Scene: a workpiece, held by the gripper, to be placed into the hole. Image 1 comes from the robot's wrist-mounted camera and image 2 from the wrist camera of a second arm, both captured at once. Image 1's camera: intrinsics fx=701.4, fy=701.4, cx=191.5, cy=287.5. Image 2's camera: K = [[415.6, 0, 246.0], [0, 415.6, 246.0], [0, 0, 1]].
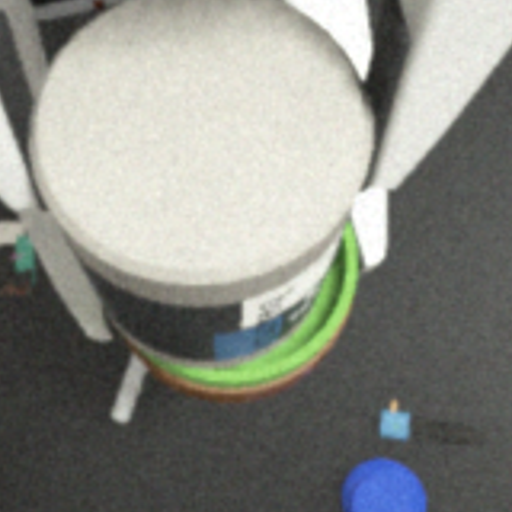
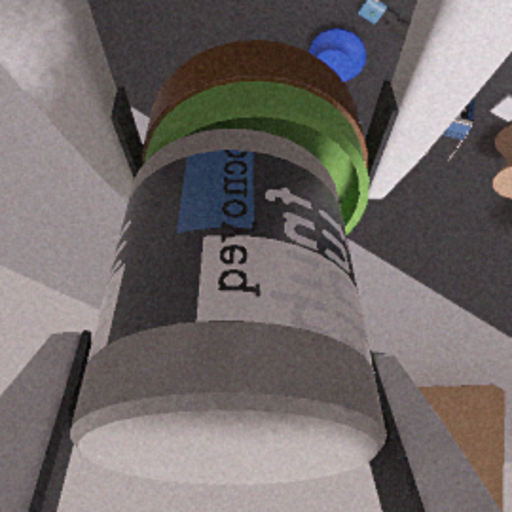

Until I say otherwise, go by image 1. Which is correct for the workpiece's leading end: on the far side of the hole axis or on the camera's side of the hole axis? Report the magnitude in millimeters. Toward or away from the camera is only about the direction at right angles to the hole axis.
Camera's side, 1.4 mm
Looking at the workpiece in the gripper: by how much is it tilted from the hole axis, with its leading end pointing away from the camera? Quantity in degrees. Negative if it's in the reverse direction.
-2.0
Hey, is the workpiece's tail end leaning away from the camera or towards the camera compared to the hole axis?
Away
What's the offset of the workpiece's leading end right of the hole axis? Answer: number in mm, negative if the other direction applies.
-6.0
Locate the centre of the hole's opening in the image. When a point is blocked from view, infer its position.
(229, 256)
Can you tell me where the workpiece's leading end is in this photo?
(208, 257)
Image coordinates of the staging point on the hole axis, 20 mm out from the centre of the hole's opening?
(230, 230)
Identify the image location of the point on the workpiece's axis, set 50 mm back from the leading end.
(202, 173)
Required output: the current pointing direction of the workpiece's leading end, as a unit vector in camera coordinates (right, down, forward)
[0.05, 0.33, 0.94]
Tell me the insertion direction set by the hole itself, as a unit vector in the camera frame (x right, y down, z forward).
[0.04, 0.29, 0.96]
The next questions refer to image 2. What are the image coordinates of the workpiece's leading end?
(235, 211)
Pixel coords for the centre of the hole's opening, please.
(254, 204)
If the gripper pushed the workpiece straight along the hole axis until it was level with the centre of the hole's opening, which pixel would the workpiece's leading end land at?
(235, 204)
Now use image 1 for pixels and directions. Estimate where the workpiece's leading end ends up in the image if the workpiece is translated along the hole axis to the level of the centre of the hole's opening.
(208, 261)
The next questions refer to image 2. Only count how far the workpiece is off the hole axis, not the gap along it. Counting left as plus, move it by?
-6.2 mm
